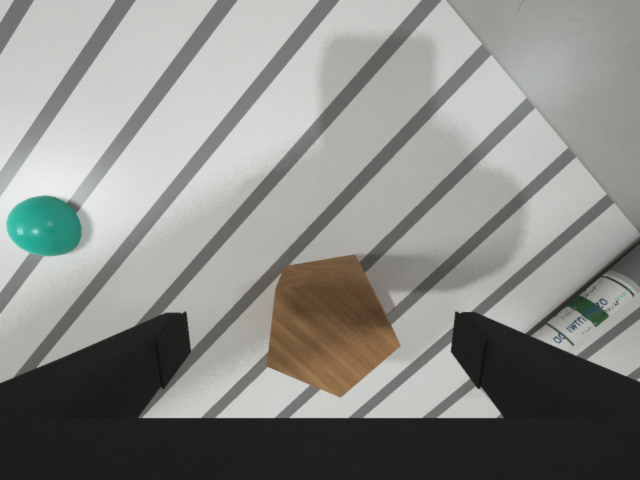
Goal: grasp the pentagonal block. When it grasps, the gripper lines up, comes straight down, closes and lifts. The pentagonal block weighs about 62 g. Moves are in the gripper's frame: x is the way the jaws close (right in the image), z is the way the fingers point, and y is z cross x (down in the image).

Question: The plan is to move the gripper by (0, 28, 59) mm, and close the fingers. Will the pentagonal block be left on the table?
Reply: No.

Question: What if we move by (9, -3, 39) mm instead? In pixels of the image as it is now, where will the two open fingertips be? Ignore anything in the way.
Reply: (240, 284) and (436, 284)

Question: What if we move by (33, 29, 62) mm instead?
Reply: (294, 320) and (456, 319)

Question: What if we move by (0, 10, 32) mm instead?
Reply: (220, 315) and (421, 314)

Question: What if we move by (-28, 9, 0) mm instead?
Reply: (116, 354) and (374, 354)
